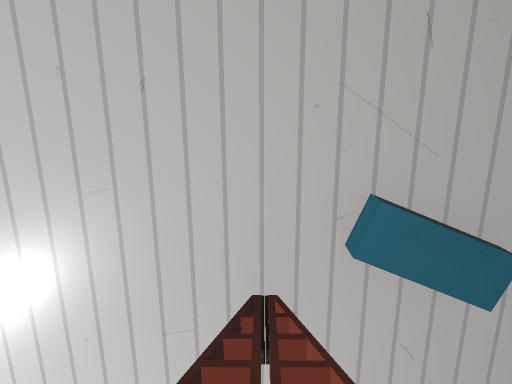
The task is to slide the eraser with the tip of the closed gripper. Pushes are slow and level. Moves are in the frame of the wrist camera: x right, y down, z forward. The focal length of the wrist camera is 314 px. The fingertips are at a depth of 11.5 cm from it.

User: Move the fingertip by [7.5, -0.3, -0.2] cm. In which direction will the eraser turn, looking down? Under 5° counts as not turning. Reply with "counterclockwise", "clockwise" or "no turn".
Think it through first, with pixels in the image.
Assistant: The push goes from [264, 300] to [474, 295].
In the image, it goes mostly right.
The center of mass is at [429, 252].
The push's line passes below the center of mass.
Pushing right, below the center of mass, turns it counterclockwise.
Answer: counterclockwise
